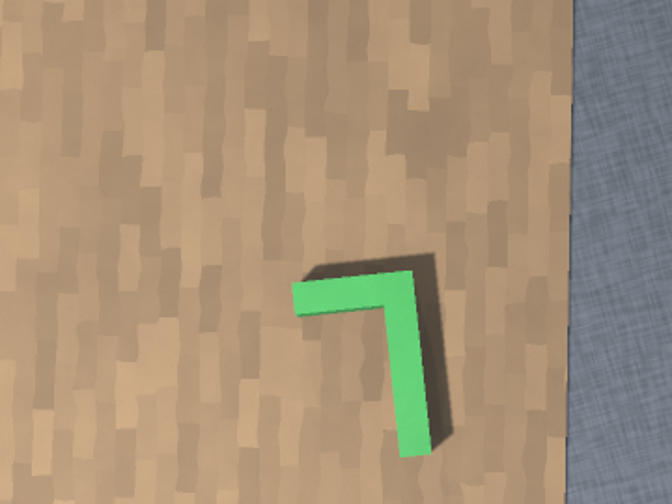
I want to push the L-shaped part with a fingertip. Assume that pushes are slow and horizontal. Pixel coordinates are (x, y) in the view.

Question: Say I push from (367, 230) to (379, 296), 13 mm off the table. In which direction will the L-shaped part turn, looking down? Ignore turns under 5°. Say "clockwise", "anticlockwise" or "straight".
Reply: straight
